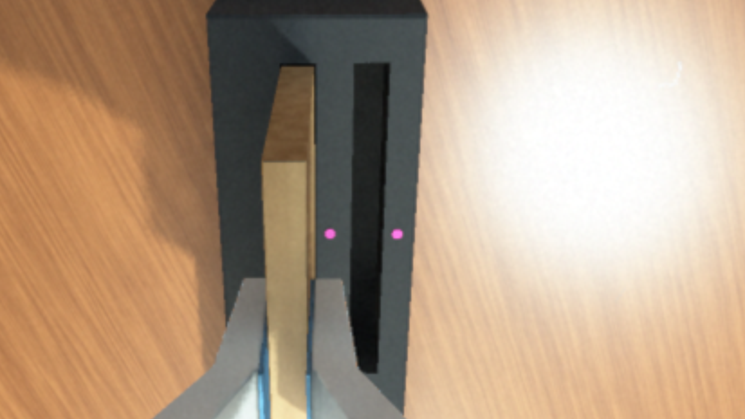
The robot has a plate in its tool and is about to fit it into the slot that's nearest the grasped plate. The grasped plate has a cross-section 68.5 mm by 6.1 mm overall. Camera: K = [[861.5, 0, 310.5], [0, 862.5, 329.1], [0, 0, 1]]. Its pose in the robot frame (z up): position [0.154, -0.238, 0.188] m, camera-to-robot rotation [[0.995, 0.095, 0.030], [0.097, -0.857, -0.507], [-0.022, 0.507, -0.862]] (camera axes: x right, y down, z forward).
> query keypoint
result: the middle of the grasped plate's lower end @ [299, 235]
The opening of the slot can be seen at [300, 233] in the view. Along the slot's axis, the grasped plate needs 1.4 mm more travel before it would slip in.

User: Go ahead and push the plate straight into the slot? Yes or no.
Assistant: Yes. It's lined up and straight, so slide it straight in.

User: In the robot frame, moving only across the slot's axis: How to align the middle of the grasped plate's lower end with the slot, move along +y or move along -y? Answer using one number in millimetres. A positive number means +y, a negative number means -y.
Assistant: 0.0

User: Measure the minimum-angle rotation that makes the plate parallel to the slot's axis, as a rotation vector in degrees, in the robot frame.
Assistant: [0, 0, 0]

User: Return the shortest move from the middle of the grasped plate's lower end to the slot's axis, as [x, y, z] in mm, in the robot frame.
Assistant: [0.0, 0.0, 0.0]

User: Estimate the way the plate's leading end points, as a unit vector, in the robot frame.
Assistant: [0.00, 0.00, -1.00]

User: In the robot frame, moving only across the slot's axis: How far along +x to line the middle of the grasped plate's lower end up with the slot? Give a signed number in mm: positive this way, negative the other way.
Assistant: 0.0
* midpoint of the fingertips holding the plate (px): [293, 318]
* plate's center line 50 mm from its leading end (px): [289, 368]
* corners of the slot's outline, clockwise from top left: [279, 62], [316, 62], [316, 373], [287, 372]
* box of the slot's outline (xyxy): [279, 62, 316, 373]
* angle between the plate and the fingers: 0°
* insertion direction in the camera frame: [0.02, -0.51, 0.86]
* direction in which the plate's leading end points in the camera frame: [0.02, -0.51, 0.86]
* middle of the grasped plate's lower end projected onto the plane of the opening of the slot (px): [300, 232]
